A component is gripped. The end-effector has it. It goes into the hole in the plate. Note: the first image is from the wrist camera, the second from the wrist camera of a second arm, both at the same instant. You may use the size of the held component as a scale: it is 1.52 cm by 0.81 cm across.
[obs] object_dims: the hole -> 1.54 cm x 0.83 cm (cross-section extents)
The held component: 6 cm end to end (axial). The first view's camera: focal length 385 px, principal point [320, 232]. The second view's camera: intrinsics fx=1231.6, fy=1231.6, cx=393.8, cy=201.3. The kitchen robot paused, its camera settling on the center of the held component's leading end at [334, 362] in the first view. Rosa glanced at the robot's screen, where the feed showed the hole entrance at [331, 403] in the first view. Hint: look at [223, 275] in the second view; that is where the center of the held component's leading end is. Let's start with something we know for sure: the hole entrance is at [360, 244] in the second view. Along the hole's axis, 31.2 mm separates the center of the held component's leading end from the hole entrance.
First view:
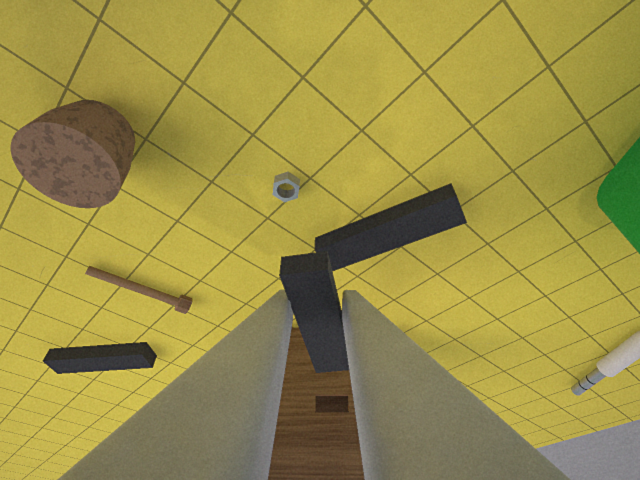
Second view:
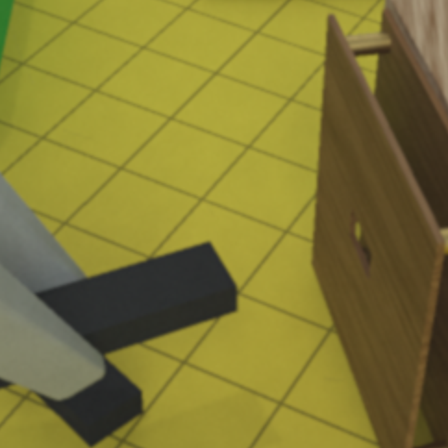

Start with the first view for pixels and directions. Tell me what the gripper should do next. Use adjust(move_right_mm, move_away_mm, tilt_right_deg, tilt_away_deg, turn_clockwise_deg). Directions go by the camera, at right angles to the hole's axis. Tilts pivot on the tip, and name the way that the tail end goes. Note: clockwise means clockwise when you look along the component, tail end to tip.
adjust(0.3, -3.1, 11, 0, 0)
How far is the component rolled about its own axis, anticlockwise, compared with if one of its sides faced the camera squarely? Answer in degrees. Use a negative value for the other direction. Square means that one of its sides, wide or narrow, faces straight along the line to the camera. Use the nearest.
-14
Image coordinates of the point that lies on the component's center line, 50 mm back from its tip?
[310, 284]
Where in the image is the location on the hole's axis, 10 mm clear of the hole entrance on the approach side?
[332, 393]
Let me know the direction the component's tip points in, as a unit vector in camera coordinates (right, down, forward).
[0.18, 0.74, 0.65]
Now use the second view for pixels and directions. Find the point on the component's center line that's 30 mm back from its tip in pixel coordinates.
[90, 317]
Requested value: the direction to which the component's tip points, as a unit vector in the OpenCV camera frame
[0.87, -0.27, 0.40]
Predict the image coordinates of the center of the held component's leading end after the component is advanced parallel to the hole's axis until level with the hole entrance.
[359, 254]
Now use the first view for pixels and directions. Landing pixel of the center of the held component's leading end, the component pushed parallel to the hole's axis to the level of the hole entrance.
[331, 396]
